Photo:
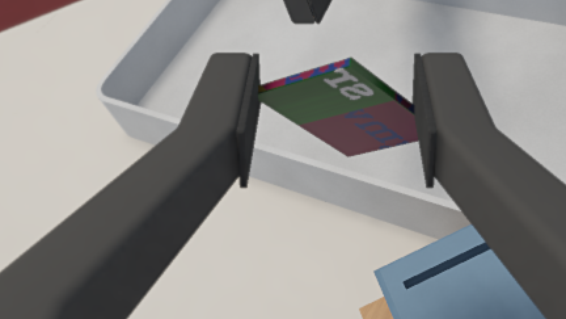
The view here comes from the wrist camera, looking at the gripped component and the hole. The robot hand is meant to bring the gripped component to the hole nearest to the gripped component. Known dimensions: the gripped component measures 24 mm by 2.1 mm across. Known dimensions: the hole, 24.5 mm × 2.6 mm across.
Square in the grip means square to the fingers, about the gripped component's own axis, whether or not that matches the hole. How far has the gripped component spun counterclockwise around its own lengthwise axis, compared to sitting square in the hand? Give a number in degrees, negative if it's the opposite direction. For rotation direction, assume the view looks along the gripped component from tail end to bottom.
-6
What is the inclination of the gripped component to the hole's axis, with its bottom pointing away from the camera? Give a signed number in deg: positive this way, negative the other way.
3
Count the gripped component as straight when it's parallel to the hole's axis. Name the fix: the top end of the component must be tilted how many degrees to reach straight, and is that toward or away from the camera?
3 degrees away from the camera
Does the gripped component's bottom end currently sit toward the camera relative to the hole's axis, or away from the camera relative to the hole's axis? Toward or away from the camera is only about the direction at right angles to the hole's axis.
Toward
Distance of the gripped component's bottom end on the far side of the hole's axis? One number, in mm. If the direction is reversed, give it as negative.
-1.8
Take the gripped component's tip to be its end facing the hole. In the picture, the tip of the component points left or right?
right
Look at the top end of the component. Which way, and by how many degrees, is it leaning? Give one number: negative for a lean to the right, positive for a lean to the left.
+21°
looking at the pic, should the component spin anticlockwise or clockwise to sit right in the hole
anticlockwise
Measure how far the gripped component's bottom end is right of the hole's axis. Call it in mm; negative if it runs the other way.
0.1
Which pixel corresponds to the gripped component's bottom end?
(394, 142)
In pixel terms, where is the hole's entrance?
(447, 264)
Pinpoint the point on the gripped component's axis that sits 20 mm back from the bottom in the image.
(337, 103)
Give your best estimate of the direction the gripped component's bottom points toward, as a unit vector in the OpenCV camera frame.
[0.60, 0.42, 0.68]
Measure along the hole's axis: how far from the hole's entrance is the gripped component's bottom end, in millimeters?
53.3 mm
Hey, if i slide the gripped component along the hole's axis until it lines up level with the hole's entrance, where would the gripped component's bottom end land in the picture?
(450, 270)
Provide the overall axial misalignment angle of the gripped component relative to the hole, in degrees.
21
